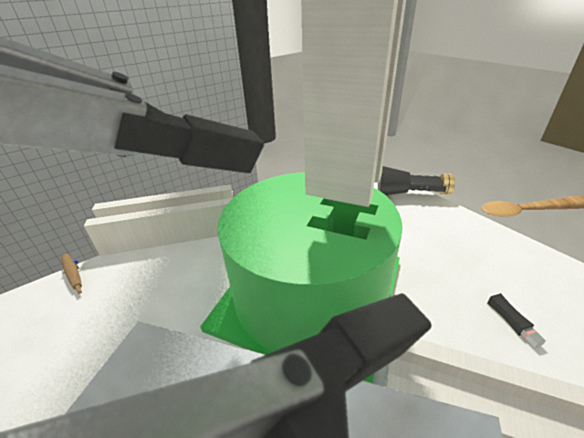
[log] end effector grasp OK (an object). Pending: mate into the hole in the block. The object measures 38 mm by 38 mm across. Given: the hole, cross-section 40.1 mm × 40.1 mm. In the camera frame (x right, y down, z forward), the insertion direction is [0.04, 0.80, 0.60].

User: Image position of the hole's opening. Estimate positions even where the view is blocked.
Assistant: [343, 215]
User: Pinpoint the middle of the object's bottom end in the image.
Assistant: [344, 184]
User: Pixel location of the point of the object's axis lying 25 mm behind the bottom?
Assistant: [347, 147]
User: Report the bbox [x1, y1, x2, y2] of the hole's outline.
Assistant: [308, 195, 377, 239]
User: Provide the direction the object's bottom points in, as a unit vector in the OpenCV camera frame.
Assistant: [0.04, 0.80, 0.60]
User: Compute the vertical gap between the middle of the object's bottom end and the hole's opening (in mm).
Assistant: 27.6
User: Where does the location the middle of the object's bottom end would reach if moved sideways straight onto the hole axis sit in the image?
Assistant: [346, 180]
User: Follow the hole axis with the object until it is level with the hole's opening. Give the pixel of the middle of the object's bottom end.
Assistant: [342, 220]
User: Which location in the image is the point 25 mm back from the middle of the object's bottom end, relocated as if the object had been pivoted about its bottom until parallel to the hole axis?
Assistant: [347, 147]
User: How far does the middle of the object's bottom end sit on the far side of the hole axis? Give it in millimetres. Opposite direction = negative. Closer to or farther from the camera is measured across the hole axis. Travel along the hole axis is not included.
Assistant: -5.4
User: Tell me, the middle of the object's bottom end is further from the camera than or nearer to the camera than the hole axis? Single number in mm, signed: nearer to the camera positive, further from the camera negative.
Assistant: 5.4
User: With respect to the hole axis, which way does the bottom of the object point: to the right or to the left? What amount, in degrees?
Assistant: 0°
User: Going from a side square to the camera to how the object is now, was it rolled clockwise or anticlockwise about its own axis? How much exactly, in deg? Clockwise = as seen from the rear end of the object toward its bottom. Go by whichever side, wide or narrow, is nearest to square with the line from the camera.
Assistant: 14° clockwise
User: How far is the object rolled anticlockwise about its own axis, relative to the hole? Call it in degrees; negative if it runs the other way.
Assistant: 0
